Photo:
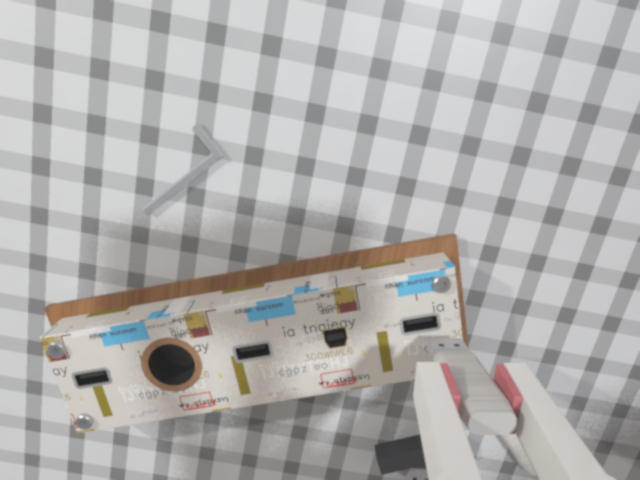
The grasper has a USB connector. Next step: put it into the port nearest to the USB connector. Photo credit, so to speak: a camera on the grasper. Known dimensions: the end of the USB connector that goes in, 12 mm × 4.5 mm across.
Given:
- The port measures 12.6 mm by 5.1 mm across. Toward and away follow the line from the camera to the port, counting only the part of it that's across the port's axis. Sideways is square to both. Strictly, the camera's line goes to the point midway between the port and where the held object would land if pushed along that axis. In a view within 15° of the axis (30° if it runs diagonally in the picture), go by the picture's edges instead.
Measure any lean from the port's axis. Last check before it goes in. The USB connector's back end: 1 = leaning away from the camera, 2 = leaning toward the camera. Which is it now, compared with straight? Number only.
2

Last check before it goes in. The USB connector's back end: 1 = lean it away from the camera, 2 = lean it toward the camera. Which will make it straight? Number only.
1

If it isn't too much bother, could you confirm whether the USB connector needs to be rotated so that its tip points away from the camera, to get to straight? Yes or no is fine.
No

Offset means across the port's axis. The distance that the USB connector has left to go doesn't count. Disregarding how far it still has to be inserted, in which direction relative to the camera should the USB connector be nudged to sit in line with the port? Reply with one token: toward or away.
toward

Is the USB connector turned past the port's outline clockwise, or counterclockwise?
clockwise

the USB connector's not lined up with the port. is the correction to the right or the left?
to the left

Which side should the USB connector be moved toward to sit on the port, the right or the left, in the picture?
left

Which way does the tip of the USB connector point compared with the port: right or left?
Left
